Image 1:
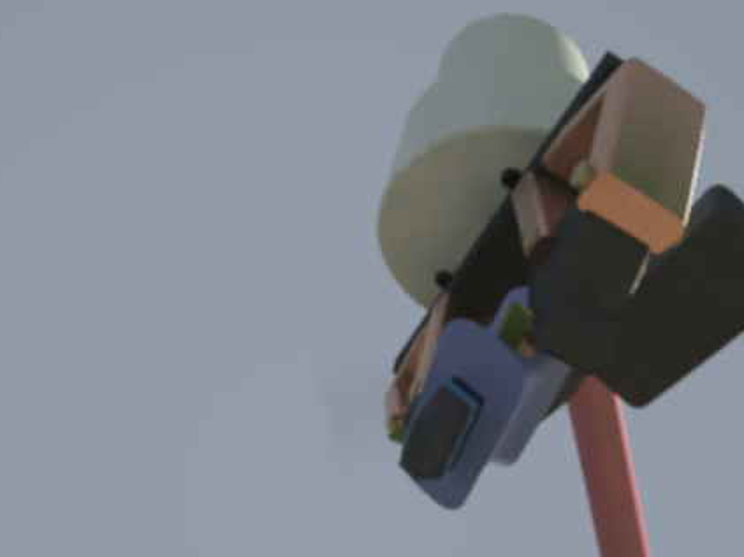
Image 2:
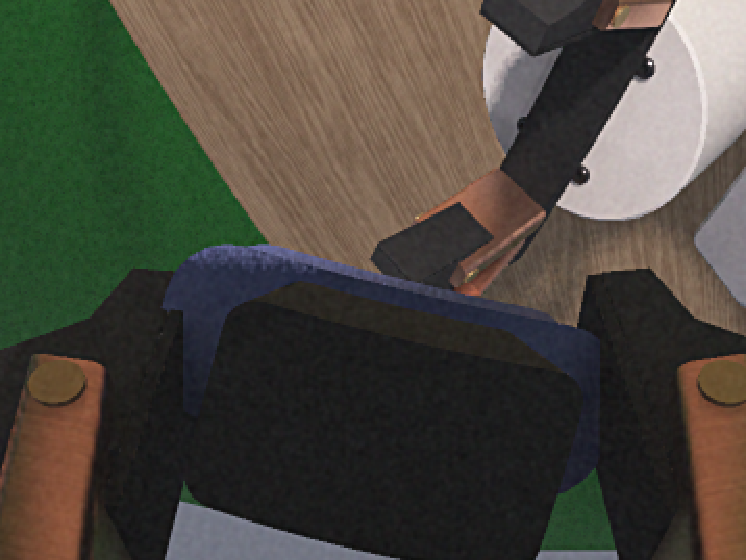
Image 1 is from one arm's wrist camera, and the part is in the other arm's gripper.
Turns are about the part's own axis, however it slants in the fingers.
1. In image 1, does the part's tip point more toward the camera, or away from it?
Toward
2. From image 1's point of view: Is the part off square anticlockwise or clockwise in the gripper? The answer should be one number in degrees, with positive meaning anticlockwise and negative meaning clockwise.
14
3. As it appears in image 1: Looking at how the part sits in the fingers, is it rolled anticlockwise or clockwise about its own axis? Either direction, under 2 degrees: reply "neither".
Anticlockwise
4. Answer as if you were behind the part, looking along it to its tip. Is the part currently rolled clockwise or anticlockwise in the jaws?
Clockwise
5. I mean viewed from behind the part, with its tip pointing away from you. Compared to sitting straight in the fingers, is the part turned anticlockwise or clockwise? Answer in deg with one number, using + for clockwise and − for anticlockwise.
14
